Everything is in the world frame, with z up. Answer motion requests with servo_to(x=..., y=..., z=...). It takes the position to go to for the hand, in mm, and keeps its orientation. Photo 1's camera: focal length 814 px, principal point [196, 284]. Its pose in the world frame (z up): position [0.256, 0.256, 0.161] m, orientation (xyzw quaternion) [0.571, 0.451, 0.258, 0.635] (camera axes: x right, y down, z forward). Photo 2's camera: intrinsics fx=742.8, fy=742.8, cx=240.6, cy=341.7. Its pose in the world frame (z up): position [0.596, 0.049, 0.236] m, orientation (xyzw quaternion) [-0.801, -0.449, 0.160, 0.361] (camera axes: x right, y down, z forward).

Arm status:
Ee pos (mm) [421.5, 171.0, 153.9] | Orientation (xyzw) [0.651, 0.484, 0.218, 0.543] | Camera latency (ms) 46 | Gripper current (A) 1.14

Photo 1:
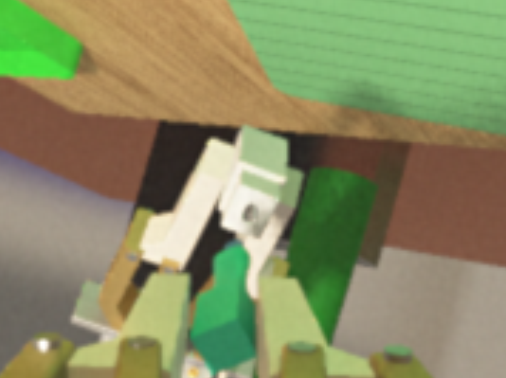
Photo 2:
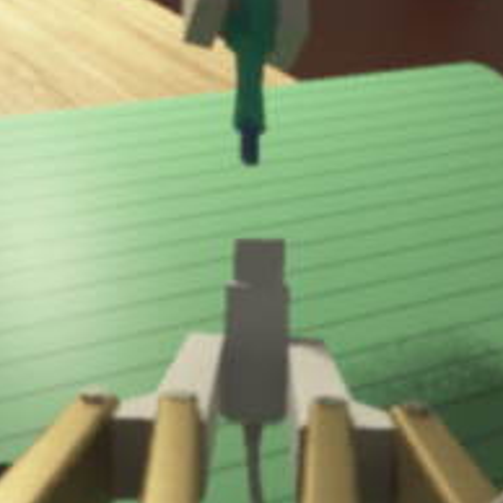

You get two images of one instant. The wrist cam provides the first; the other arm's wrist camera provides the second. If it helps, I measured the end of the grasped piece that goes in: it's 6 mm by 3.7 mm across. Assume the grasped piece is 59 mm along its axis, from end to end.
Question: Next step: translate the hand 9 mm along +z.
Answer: servo_to(x=421.5, y=171.0, z=162.9)
